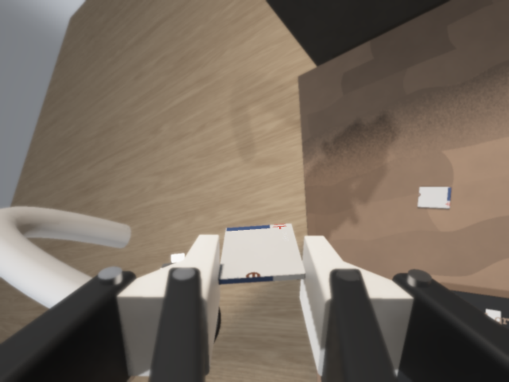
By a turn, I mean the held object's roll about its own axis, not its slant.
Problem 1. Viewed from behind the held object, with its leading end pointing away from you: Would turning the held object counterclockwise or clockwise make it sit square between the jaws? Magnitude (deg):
Clockwise, 5°
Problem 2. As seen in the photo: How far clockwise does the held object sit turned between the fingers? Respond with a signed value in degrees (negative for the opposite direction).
-5
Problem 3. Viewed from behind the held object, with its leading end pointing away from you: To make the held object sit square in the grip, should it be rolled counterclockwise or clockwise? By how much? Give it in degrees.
Clockwise, 5°
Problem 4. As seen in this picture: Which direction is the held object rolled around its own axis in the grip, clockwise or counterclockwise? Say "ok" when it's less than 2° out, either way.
Counterclockwise
